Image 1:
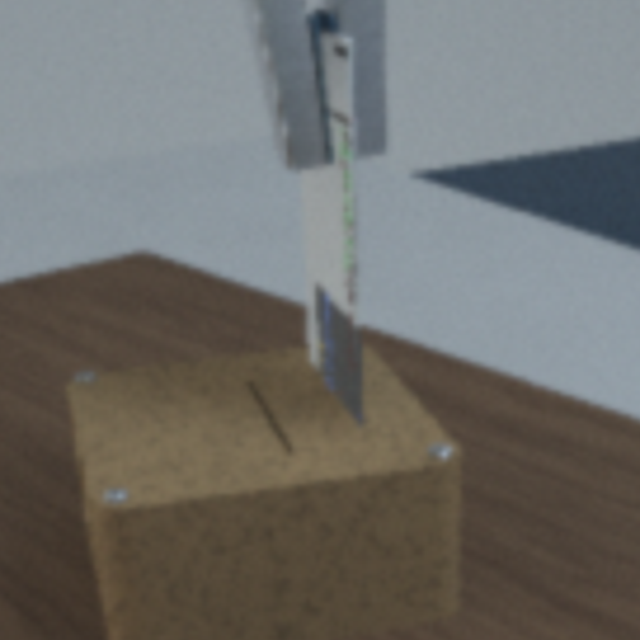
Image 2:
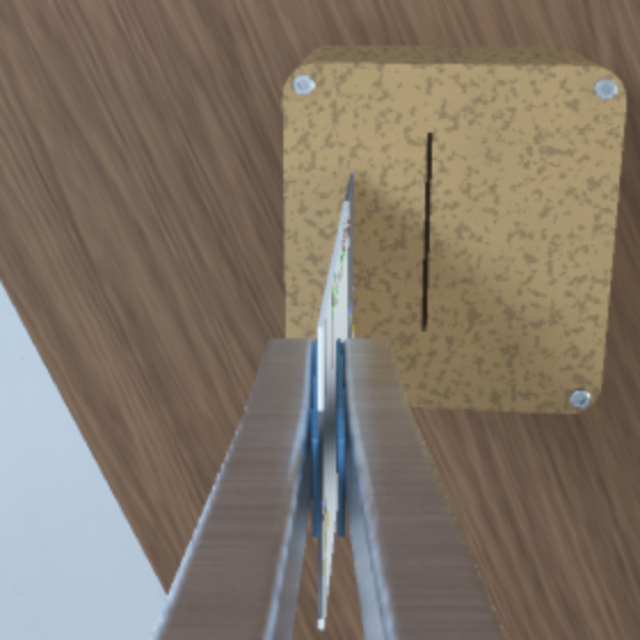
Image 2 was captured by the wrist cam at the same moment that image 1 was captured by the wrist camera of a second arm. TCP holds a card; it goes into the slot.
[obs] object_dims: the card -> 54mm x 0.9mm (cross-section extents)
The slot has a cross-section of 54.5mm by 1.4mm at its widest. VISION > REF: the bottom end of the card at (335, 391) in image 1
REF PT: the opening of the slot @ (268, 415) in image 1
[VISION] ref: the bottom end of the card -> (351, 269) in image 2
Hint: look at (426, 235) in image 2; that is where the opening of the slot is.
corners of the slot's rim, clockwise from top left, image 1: (246, 382), (252, 381), (294, 452), (288, 453)
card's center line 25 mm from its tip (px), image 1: (331, 295)
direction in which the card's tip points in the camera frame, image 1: [0.06, 0.87, 0.49]
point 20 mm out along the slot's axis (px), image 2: (430, 264)
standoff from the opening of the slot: 0 mm
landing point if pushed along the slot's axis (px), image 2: (351, 269)
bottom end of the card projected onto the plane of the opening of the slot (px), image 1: (335, 392)
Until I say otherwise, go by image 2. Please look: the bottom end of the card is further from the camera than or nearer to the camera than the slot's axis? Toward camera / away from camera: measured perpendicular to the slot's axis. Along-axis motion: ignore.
further
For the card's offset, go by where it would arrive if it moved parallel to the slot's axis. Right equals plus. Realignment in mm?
19 mm
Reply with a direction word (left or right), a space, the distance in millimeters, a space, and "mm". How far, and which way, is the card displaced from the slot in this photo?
left 19 mm
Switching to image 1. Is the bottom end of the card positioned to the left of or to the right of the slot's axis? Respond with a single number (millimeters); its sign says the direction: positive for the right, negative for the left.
17
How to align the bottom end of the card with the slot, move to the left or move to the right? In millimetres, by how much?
left, 17 mm
